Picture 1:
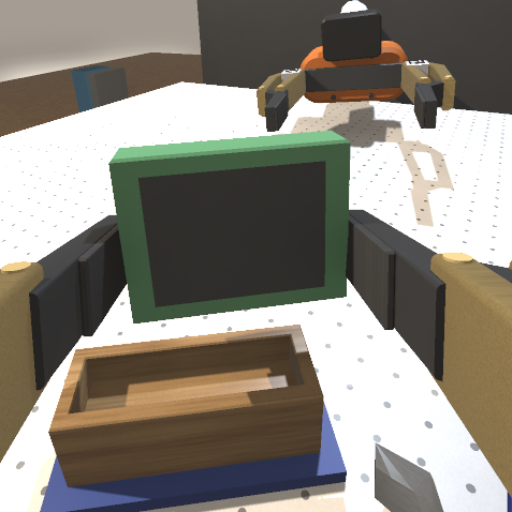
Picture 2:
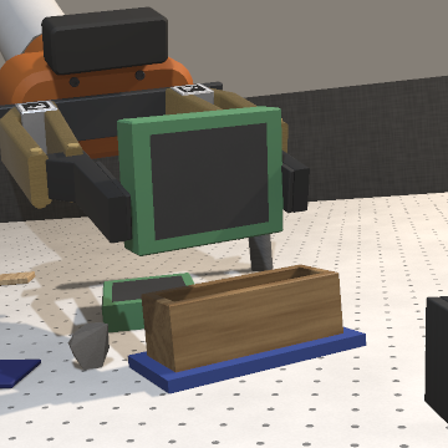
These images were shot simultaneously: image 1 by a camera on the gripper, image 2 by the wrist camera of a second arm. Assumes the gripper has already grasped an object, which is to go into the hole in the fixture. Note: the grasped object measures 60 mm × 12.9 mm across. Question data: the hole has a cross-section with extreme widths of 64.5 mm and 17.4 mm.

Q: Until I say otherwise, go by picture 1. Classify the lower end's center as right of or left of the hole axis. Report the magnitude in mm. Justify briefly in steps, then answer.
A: Lower end at x=239, y=298, hole at x=189, y=370
Gap along the axis ≈ 19.6 mm
Pushed straight in, it lands at x=242, y=346
Its miss has a component of 54.3 px right
Scale that way ≈ 3.3 px/mm
Offset = 54.3 / 3.3 = 16.5 mm
=> 16.5 mm right
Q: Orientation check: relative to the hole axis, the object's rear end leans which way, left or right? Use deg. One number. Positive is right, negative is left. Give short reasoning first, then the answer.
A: Lower end at x=239, y=298
30 mm back along its center line: x=234, y=203
If it were straight, that would be at x=235, y=209
The difference has a component of 0.0 px right
At about 3.71 px/mm, that's 0.0 / 3.71 = 0.0 mm
Its rear end leans asin(0.0 / 30) = 0° that way
=> 0
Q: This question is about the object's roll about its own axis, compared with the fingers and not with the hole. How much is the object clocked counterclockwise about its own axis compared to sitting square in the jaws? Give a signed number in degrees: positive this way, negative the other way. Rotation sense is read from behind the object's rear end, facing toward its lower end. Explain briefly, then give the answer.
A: Across its lower end, its midline runs from x=139, y=310 to x=335, y=286
Square in the fingers, that would run from x=140, y=303 to x=339, y=292
So it's rolled about 6° counterclockwise
=> 6
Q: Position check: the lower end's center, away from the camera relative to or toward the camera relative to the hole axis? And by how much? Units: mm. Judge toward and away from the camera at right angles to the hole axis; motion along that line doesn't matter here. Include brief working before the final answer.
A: Picture 1: lower end at x=239, y=298, hole at x=189, y=370
Picture 2: lower end at x=205, y=240, hole at x=240, y=283
Let g be the gap along the axis, d the offset away from picture 1's camera, and s the offset to the right in picture 1
s ≈ 16.5 mm
In picture 1 it looks 15.9 mm out along the axis: 0.64 g + 0.76 d - 0.07 s = 15.9
In picture 2 it looks 16.4 mm out along the axis: 0.98 g - 0.18 d - 0.1 s = 16.4
Solving: g = 19.5 mm, d = 6.0 mm
=> 6.0 mm away
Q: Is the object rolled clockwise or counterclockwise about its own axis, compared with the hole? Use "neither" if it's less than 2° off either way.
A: neither
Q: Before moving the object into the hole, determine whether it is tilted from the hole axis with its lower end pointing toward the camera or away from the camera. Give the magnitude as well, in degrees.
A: 6° toward
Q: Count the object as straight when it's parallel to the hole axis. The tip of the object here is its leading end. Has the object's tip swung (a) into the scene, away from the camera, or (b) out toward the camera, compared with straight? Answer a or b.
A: b
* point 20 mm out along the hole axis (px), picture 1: x=183, y=318
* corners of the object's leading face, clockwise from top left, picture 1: x=141, y=298, x=329, y=275, x=342, y=297, x=136, y=323
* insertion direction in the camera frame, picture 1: [0.04, 0.92, 0.39]
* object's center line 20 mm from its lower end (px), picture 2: x=203, y=187
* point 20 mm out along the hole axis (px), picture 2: x=235, y=232
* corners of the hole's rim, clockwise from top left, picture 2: x=155, y=293, x=297, y=266, x=322, y=272, x=175, y=301
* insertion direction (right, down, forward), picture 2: [0.10, 0.99, 0.09]
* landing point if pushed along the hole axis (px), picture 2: x=210, y=292
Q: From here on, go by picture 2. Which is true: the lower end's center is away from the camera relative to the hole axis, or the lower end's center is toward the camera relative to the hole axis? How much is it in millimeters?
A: 13.1 mm toward
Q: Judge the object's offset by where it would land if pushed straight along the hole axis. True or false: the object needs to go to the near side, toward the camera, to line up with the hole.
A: False
